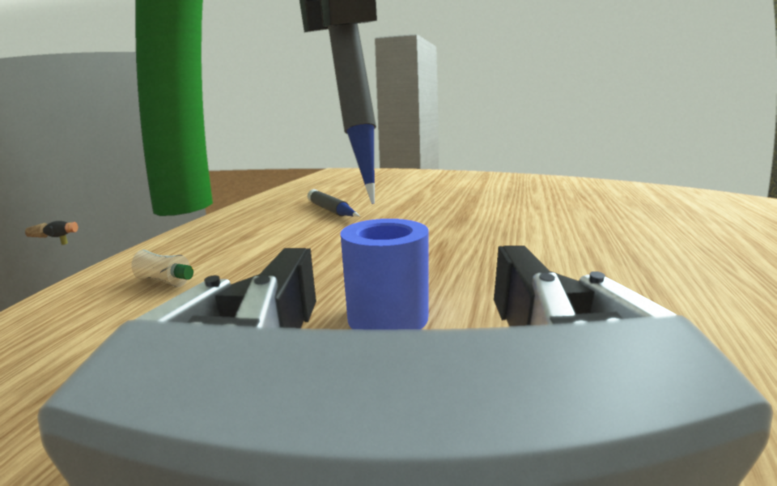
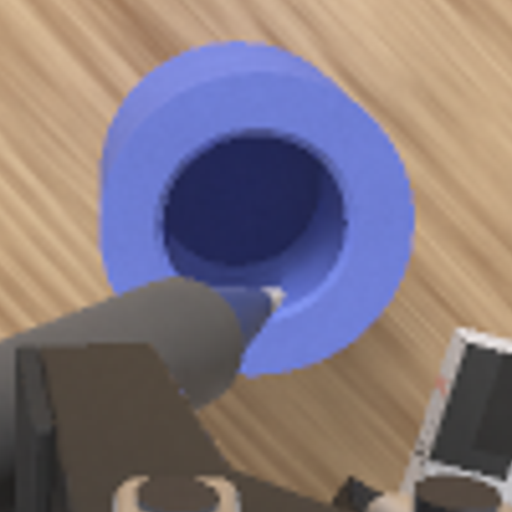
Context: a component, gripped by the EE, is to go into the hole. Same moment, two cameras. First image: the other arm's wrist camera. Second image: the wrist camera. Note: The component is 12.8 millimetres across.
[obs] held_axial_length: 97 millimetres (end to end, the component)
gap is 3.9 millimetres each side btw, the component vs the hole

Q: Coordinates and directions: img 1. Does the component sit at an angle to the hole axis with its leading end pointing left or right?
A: Right

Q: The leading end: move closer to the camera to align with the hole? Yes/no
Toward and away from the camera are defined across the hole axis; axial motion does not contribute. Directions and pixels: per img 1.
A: No

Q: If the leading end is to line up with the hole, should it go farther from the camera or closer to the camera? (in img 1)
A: Farther

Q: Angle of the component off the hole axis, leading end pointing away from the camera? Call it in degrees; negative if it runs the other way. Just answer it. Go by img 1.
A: -22

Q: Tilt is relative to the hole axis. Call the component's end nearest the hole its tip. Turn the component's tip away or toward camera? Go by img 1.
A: away
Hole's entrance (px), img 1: x=384, y=230
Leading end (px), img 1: x=373, y=203
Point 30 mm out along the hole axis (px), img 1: x=381, y=155
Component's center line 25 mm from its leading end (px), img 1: x=362, y=141
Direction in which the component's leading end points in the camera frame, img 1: [0.17, 0.98, -0.04]
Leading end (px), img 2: x=278, y=295
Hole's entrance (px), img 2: x=254, y=226
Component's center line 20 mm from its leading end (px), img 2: x=215, y=325
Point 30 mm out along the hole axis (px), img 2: x=277, y=281
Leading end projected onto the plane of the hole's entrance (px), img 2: x=269, y=272
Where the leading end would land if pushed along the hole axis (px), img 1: x=374, y=234

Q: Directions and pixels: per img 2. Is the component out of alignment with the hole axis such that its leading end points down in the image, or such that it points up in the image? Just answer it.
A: Down

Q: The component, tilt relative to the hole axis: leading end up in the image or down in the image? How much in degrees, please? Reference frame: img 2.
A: 2 degrees down

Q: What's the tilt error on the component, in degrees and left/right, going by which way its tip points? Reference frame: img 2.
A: 23° right

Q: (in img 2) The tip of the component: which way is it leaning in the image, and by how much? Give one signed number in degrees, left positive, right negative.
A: -23°
